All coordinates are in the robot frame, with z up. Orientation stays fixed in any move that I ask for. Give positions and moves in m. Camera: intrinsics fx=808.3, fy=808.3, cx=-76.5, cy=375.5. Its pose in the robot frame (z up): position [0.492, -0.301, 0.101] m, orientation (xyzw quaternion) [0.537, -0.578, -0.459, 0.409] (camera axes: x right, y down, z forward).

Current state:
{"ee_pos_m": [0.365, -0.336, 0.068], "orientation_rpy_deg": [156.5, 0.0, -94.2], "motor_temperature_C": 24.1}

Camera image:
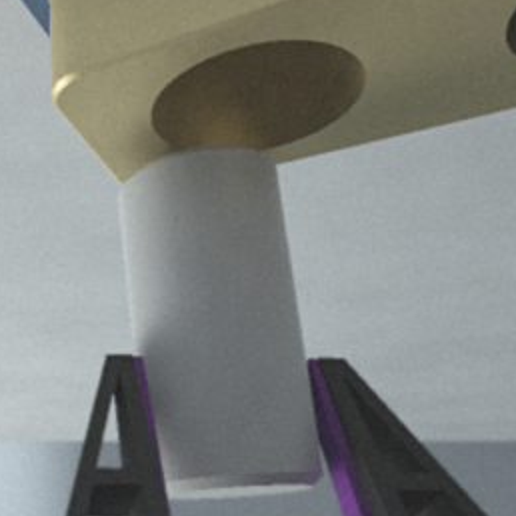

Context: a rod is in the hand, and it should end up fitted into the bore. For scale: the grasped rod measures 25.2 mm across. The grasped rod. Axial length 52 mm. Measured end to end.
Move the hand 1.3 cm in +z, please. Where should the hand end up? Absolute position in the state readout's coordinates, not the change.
[0.365, -0.336, 0.081]
